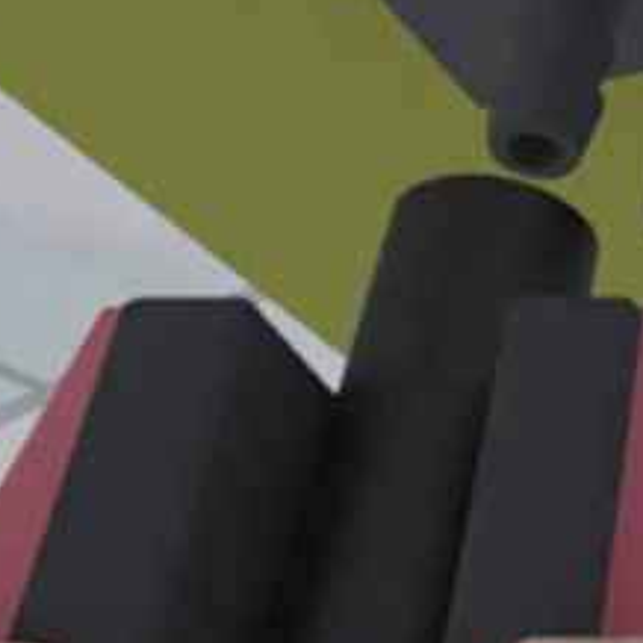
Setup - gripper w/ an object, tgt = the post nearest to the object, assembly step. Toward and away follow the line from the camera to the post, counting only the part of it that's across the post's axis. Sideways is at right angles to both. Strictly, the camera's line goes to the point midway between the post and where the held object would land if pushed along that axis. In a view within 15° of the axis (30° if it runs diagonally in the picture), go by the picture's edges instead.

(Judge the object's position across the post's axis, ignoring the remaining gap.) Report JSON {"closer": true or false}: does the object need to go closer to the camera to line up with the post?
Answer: {"closer": false}
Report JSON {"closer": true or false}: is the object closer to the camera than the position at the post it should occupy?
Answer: {"closer": true}
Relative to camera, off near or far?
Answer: Near
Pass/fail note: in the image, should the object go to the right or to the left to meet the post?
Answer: To the right
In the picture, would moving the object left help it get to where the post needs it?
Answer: No
